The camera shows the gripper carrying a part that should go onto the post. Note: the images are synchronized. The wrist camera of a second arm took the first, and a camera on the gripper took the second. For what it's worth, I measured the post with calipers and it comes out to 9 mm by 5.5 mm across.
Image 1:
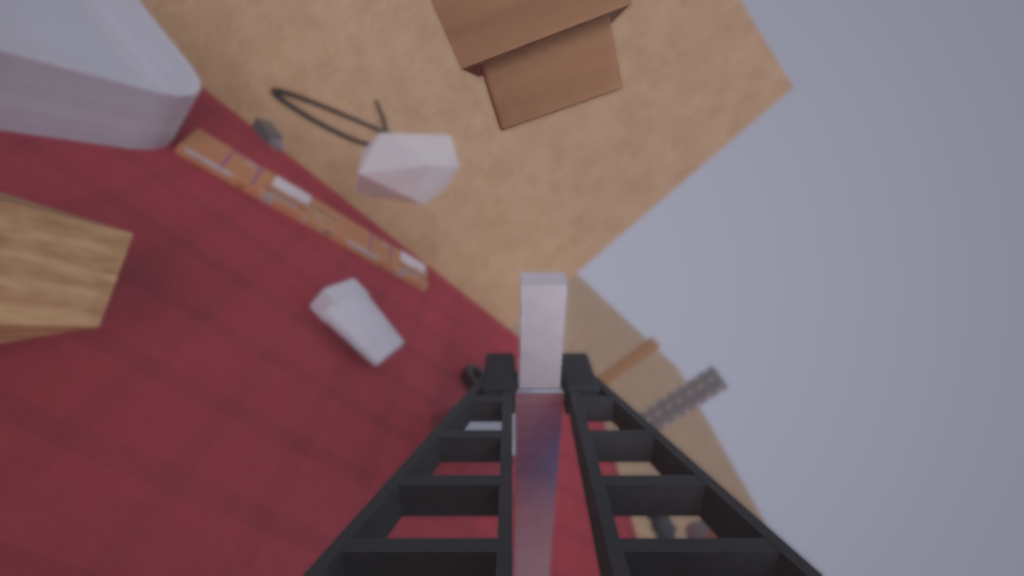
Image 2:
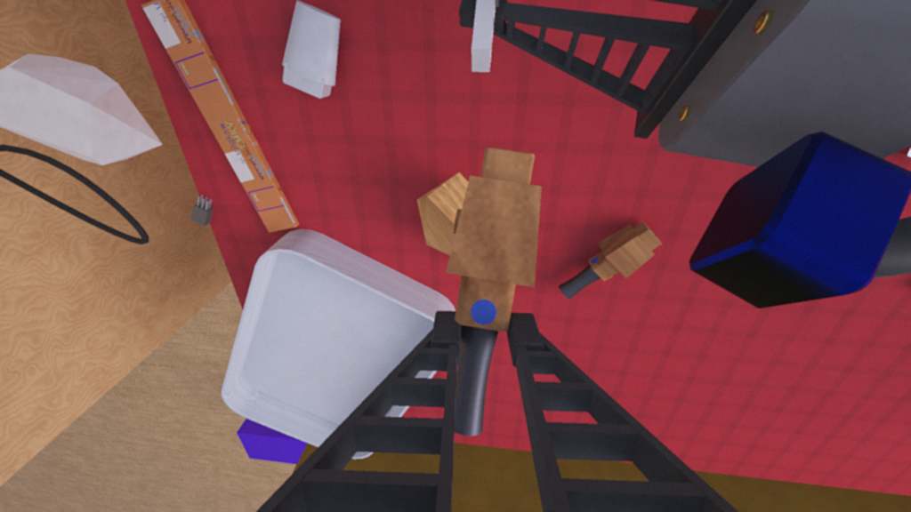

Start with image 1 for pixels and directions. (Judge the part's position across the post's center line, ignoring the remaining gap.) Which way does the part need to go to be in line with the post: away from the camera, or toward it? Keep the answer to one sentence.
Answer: It needs to go away from the camera.

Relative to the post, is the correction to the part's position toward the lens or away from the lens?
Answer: Away from the lens

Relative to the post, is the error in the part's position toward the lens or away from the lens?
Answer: Toward the lens

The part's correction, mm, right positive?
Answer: -1.2 mm

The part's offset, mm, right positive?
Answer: 1.2 mm

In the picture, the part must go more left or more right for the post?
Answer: More left

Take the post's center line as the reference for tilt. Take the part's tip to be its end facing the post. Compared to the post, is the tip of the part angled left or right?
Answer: Right.

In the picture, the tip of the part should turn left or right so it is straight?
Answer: left

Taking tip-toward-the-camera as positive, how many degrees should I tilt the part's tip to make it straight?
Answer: -3 degrees

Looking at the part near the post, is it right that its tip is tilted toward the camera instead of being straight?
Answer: Yes

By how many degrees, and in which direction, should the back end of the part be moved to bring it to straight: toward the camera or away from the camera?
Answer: 3°, toward the camera
